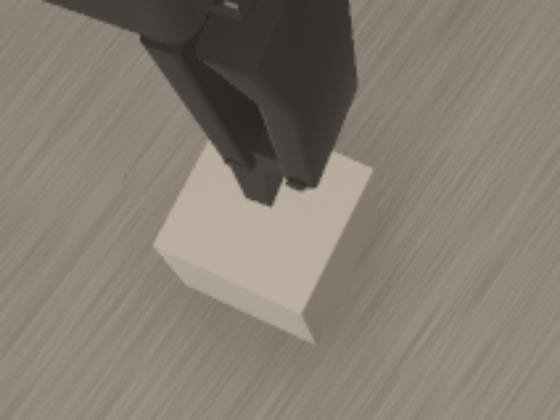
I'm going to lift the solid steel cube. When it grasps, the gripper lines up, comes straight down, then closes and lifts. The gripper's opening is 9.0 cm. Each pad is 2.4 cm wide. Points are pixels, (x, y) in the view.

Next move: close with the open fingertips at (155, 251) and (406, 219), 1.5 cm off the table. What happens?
It's held firmly, and lifts cleanly.
